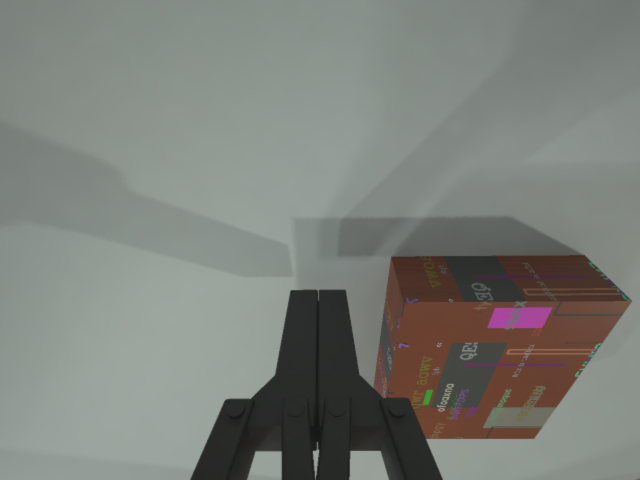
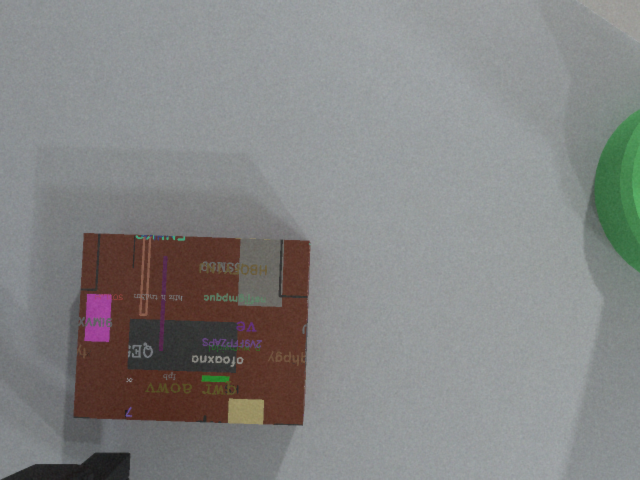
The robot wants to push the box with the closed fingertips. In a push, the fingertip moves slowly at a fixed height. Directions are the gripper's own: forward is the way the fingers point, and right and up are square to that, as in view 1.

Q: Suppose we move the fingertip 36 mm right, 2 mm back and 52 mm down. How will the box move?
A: It slides, and turns counterclockwise by about 15° (seen from above).

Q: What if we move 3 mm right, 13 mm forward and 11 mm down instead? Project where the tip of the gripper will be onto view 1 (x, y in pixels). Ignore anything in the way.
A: (326, 298)
